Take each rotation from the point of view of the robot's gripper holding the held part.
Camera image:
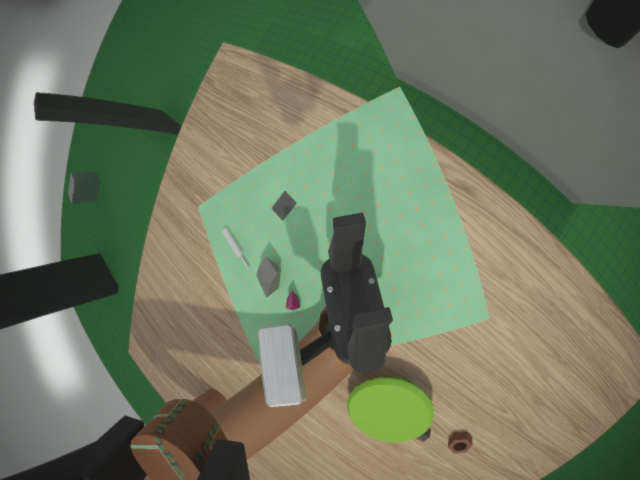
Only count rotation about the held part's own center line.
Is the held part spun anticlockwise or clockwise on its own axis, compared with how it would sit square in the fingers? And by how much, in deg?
anticlockwise, 20°
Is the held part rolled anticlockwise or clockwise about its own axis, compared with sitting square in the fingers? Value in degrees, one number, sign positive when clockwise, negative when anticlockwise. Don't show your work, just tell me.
-20
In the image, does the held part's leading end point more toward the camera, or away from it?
away
